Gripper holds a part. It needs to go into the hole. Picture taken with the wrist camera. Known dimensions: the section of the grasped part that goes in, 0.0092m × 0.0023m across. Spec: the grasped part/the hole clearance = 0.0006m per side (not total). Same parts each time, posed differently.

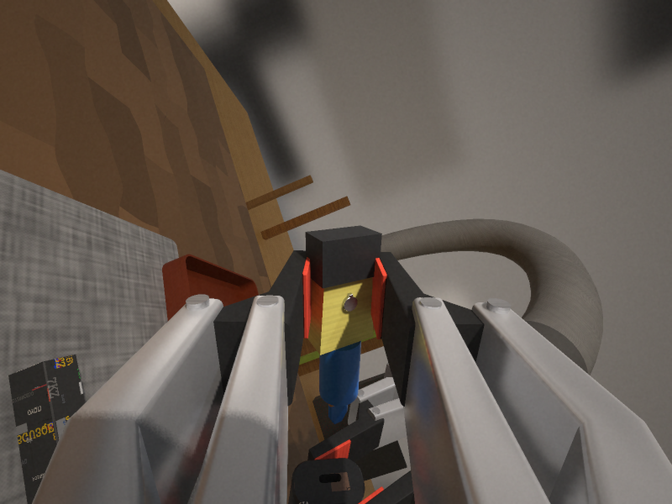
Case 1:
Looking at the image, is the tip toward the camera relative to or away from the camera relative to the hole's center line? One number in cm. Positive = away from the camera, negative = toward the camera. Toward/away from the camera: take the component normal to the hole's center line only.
0.43

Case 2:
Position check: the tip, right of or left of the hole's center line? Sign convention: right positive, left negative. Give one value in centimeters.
-0.18
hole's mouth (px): (330, 478)
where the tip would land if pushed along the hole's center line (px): (328, 467)

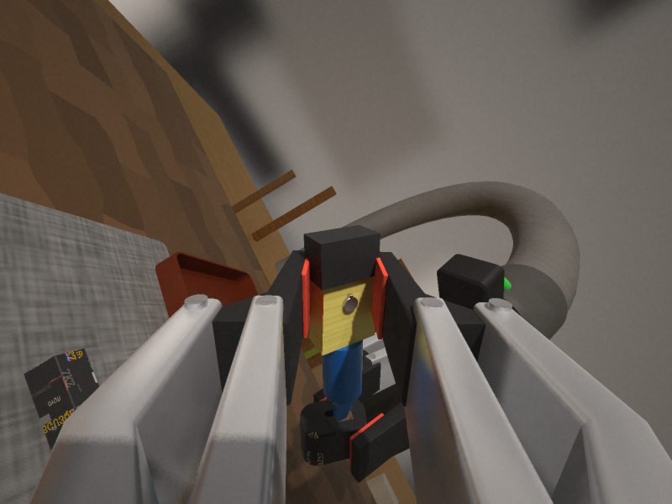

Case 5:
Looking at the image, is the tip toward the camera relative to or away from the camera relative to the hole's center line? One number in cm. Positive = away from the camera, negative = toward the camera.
-1.29

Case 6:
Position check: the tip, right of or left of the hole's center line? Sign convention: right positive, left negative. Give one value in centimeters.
0.38
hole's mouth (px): (334, 412)
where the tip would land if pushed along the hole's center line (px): (341, 437)

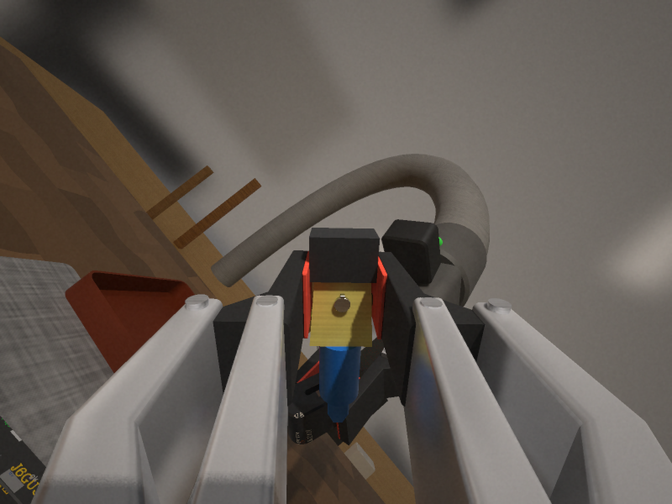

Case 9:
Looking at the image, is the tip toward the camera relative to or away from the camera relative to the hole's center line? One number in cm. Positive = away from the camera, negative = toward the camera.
-2.17

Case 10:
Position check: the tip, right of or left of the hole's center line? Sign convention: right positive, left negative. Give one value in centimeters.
0.94
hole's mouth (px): (314, 389)
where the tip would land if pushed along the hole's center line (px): (338, 425)

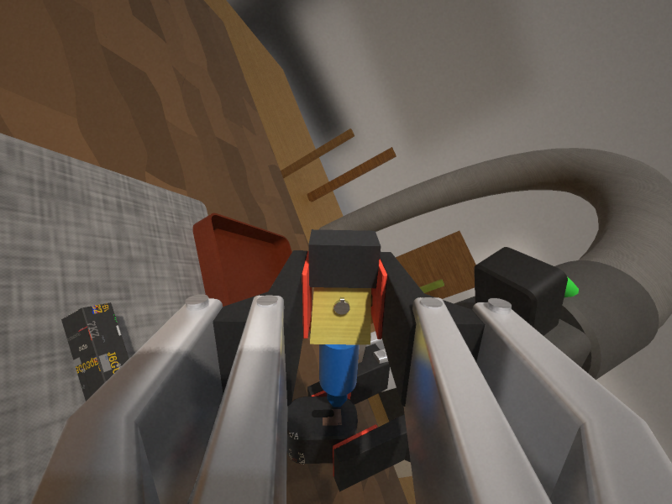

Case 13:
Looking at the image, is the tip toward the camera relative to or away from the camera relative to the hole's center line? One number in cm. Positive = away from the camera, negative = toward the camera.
0.38

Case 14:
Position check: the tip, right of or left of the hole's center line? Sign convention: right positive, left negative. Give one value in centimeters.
0.64
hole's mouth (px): (322, 413)
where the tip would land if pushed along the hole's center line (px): (336, 405)

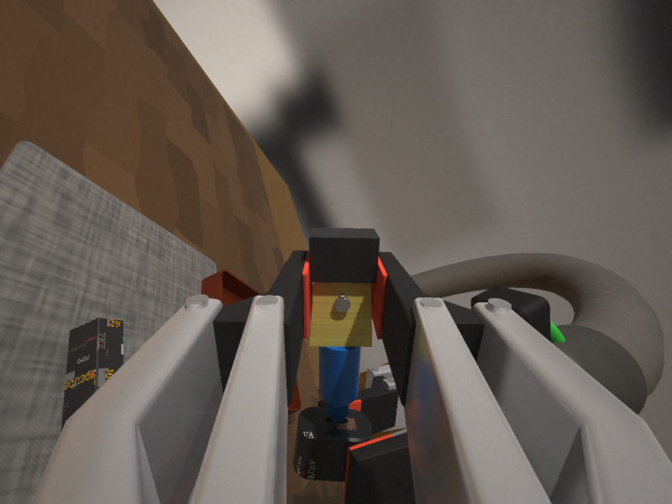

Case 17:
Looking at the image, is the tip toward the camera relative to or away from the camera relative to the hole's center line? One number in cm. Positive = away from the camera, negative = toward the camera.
-0.22

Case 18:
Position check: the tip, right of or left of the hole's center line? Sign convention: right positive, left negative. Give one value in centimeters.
0.06
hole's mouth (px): (336, 420)
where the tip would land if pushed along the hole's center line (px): (337, 423)

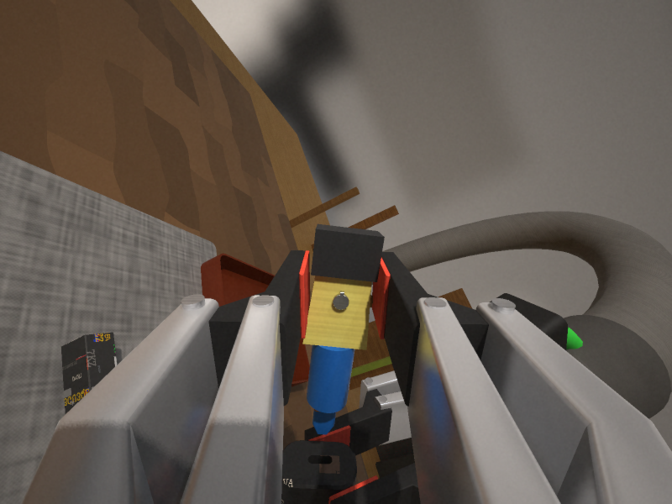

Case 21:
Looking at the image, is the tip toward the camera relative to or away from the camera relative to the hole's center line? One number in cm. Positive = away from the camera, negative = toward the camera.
0.03
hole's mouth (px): (320, 459)
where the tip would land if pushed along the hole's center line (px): (320, 458)

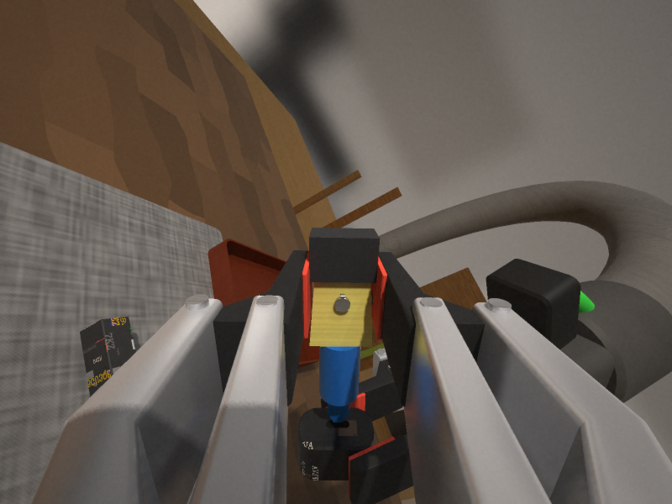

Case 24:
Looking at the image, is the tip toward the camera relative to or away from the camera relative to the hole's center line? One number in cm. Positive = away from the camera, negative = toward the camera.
0.00

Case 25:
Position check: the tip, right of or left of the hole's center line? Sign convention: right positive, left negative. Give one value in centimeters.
0.00
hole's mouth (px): (337, 424)
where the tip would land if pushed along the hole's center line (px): (337, 424)

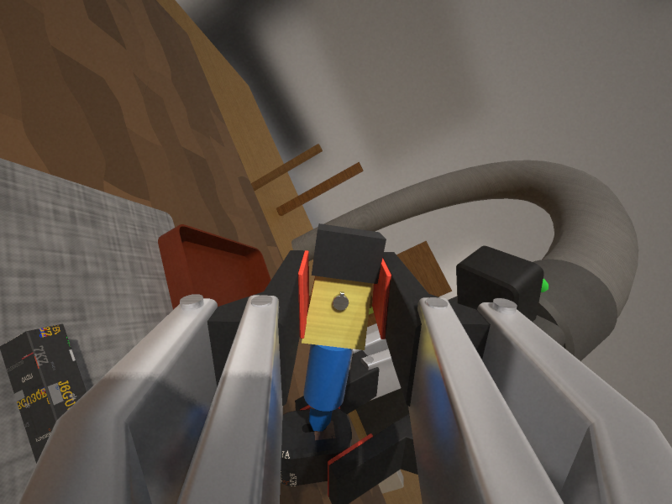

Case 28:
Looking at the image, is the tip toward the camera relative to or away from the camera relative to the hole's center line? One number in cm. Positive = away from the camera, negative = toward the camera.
-0.15

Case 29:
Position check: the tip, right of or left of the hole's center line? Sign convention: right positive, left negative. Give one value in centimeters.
0.16
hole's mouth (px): (314, 427)
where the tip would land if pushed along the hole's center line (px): (317, 430)
